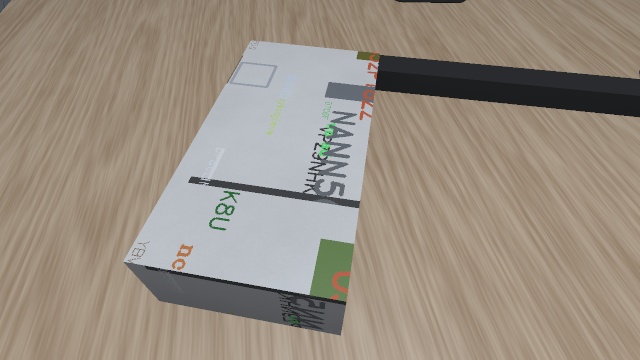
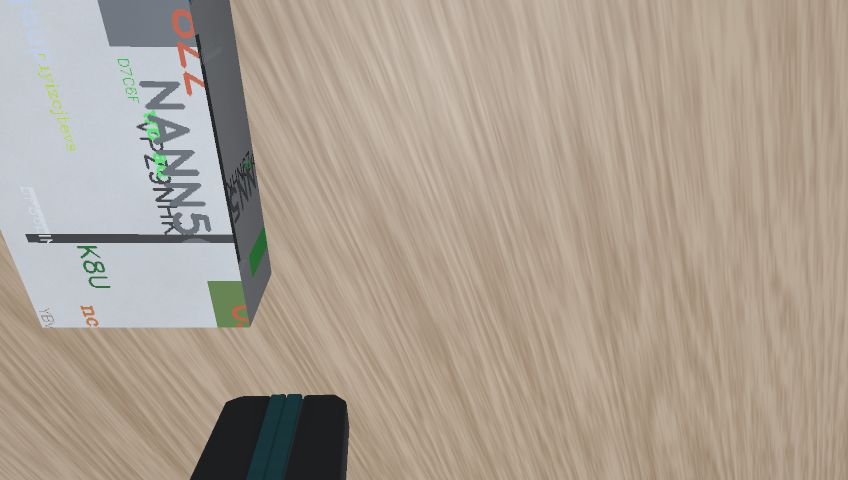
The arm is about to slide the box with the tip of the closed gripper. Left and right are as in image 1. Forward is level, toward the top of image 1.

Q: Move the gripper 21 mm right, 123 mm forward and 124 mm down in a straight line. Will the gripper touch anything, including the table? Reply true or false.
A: false
